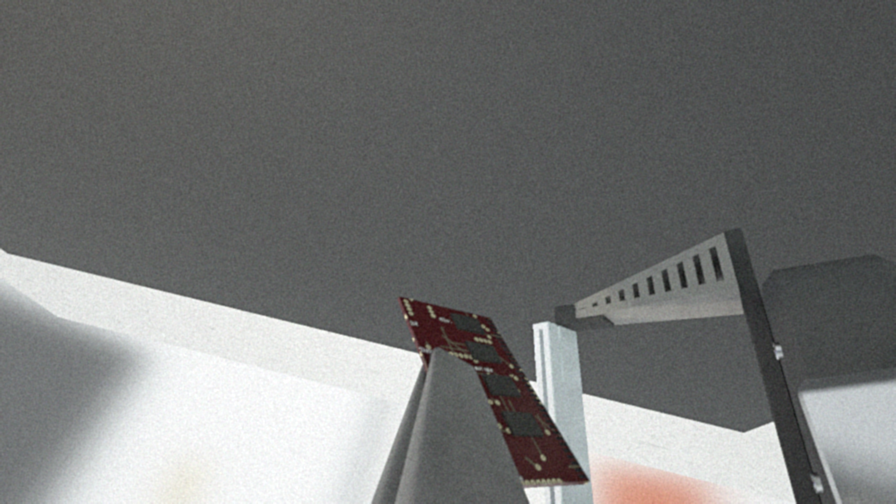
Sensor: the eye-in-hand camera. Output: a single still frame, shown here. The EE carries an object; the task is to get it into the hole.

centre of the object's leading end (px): (530, 386)
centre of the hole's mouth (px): (547, 418)
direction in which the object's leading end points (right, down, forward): [0.79, 0.26, 0.56]
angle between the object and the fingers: 66 degrees
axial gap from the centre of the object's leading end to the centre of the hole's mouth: 20 mm
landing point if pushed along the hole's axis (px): (561, 392)
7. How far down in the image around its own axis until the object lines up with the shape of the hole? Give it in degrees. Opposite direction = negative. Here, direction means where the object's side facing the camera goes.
35
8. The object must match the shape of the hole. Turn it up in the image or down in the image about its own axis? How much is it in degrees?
35 degrees down
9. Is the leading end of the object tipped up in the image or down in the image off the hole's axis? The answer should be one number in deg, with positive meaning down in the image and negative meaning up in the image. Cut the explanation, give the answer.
-2
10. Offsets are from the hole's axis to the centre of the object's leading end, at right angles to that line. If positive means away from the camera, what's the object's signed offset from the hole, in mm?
-5 mm
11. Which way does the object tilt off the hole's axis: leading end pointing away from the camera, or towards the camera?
towards
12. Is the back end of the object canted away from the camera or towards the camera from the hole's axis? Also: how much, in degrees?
8 degrees away
